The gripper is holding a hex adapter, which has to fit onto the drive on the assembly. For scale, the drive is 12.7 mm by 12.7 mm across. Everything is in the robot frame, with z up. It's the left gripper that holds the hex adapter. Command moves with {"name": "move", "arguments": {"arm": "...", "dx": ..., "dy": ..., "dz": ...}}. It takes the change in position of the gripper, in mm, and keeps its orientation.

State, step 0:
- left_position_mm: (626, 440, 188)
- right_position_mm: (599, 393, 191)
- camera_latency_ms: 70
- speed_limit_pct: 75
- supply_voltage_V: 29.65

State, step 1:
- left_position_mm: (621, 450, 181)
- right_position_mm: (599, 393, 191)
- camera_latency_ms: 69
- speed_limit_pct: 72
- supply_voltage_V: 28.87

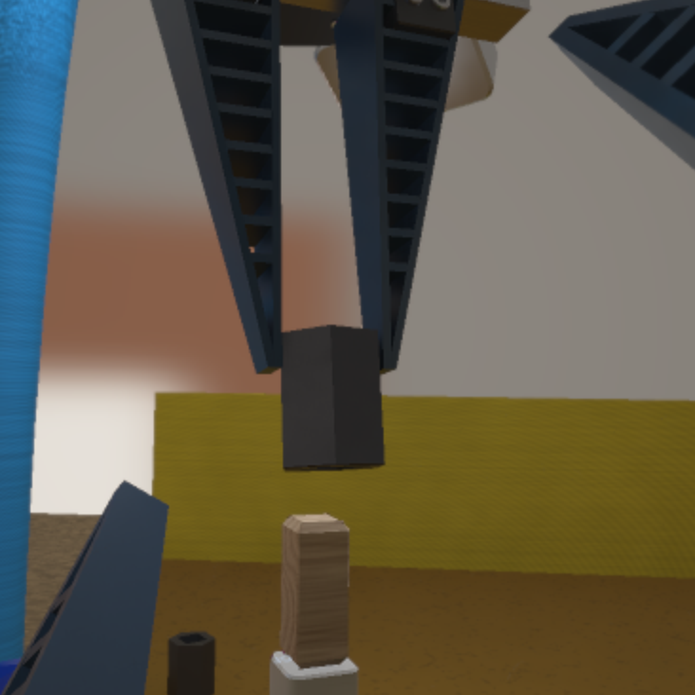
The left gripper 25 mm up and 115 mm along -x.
{"name": "move", "arguments": {"arm": "left", "dx": -115, "dy": 0, "dz": 25}}
